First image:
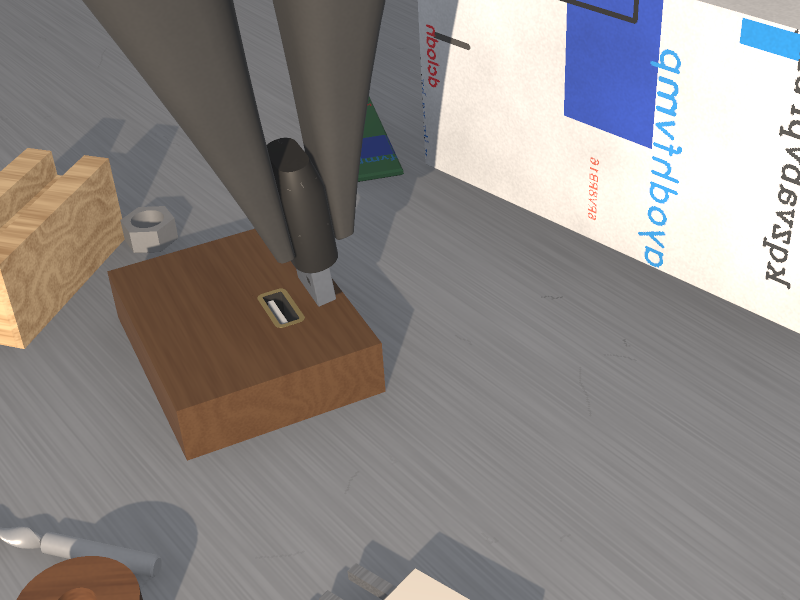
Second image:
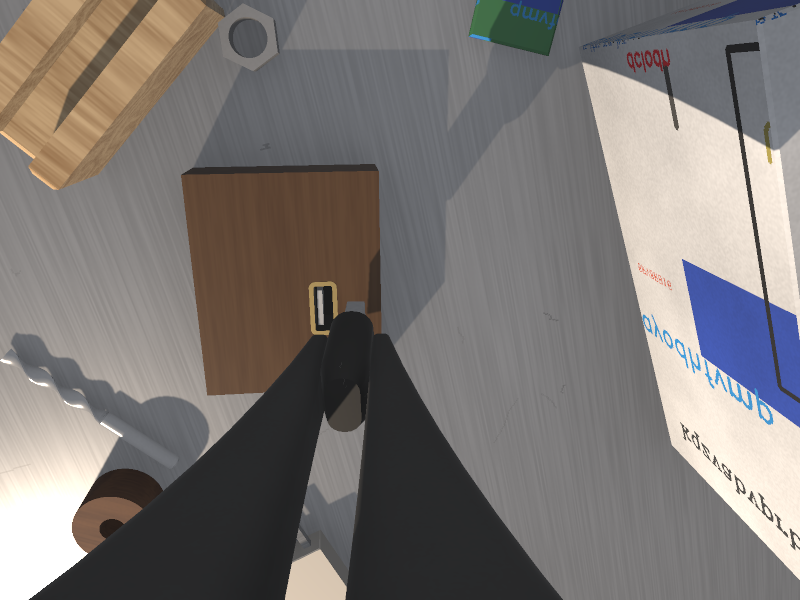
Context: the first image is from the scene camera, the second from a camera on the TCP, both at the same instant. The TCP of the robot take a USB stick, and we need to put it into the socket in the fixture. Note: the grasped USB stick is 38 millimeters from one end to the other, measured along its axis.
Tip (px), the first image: (317, 288)
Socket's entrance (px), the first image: (280, 307)
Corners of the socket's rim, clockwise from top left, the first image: (261, 297), (281, 291), (300, 318), (280, 325)
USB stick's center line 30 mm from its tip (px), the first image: (293, 185)
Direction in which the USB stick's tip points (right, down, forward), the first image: [0.12, 0.72, 0.68]
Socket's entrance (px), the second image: (323, 308)
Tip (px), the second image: (356, 322)
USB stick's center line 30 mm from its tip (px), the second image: (346, 384)
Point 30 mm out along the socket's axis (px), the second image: (322, 355)
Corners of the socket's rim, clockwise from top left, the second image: (313, 286), (332, 285), (334, 330), (315, 331)
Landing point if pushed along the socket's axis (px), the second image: (356, 316)
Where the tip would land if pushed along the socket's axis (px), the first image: (318, 303)
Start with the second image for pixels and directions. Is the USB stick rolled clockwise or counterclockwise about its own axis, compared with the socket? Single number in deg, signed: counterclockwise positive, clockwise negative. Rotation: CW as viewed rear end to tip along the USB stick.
1.0
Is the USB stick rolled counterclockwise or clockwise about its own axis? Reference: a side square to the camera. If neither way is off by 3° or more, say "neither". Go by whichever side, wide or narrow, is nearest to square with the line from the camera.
Counterclockwise
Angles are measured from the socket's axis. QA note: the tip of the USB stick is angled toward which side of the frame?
Right
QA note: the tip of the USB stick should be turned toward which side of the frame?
Left
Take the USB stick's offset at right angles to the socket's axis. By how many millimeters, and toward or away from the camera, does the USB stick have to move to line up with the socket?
3 mm toward the camera.
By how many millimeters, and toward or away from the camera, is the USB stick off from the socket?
3 mm away from the camera.
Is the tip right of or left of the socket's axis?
Right
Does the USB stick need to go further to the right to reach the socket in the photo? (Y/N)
N
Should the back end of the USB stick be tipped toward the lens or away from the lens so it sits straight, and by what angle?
Toward the lens, 5.0°
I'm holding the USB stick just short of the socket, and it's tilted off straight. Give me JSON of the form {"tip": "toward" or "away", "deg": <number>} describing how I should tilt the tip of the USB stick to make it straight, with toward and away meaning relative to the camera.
{"tip": "away", "deg": 5.0}
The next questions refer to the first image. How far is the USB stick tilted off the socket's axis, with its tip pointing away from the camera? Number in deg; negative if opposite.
6.7
